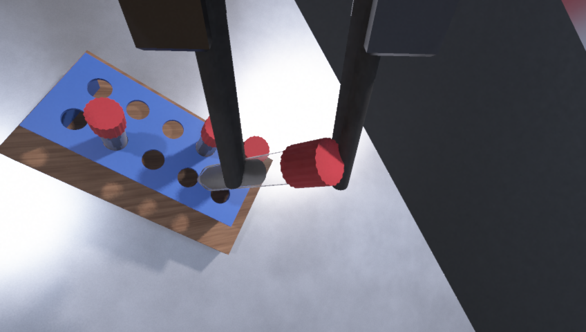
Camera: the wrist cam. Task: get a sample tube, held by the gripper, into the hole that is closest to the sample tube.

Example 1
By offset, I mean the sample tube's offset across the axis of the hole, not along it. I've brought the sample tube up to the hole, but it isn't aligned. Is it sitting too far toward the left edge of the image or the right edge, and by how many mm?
The right edge, 1.7 mm
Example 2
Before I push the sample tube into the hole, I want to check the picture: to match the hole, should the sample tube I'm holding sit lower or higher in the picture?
higher
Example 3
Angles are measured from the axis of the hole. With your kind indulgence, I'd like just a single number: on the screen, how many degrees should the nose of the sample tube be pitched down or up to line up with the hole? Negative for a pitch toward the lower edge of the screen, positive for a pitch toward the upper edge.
-2°
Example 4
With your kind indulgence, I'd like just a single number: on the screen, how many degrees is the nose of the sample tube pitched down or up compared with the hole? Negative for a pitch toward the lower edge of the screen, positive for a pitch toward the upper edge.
+2°
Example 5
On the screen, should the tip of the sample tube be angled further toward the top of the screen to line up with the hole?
No
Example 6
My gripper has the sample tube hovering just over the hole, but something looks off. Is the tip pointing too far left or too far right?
Too far left.
